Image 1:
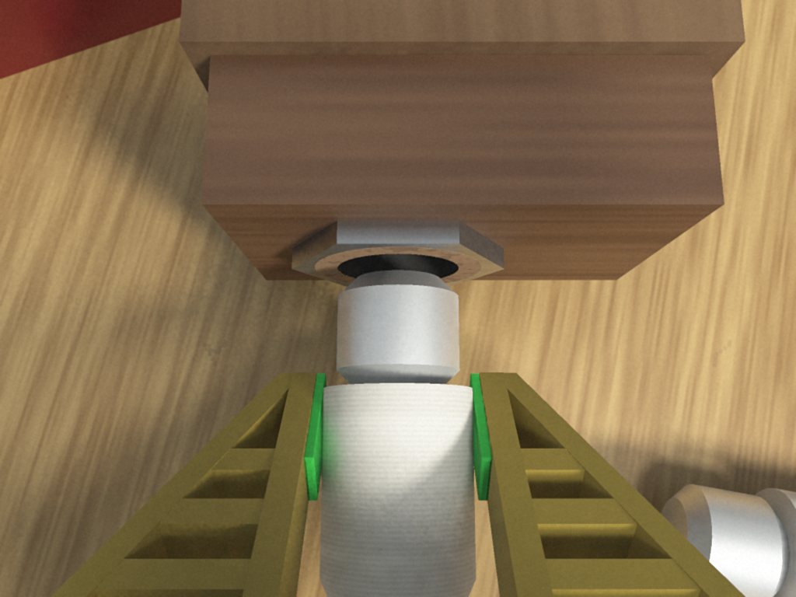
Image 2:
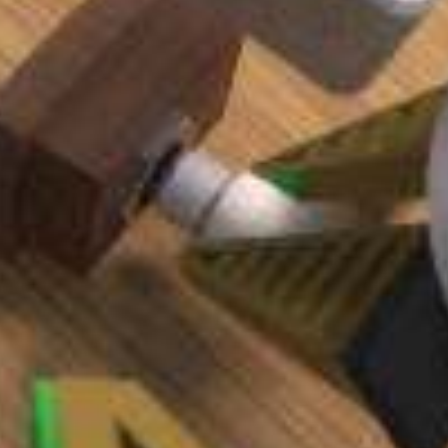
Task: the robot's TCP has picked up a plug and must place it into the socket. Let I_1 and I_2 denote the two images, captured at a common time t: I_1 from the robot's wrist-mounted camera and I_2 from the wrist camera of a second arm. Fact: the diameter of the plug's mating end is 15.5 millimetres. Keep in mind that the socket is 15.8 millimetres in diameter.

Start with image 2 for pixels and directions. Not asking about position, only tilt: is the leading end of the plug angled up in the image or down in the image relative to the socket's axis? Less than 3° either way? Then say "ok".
ok
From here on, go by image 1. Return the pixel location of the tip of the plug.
(398,280)
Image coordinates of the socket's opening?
(398,268)
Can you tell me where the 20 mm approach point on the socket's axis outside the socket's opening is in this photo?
(398,425)
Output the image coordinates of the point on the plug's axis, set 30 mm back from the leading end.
(397,522)
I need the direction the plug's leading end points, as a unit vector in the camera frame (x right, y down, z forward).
[0.00, -0.98, 0.20]
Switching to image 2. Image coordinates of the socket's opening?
(160,172)
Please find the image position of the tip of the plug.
(166,176)
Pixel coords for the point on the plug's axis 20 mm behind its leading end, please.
(249,226)
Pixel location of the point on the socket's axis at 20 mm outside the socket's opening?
(243,222)
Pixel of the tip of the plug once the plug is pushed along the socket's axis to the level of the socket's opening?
(160,172)
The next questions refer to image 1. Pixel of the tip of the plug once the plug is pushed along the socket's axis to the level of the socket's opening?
(398,268)
